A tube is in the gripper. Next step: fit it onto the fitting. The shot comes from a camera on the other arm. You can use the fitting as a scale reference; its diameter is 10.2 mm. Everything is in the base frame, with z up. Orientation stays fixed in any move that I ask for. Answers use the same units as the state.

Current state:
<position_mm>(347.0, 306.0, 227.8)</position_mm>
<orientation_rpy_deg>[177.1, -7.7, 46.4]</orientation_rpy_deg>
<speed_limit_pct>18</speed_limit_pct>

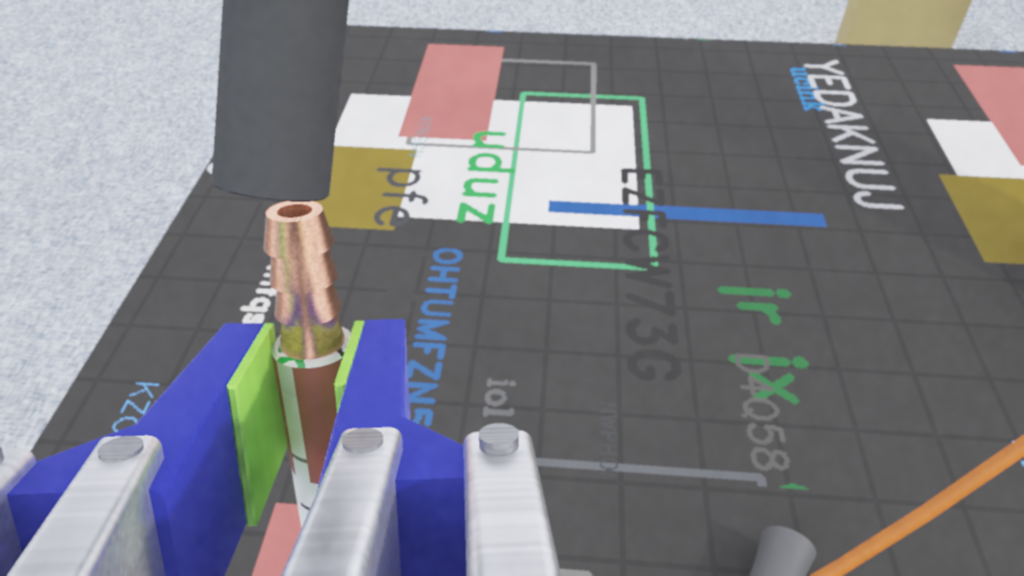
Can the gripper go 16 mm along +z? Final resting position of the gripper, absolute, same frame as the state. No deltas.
(347.0, 306.0, 243.8)
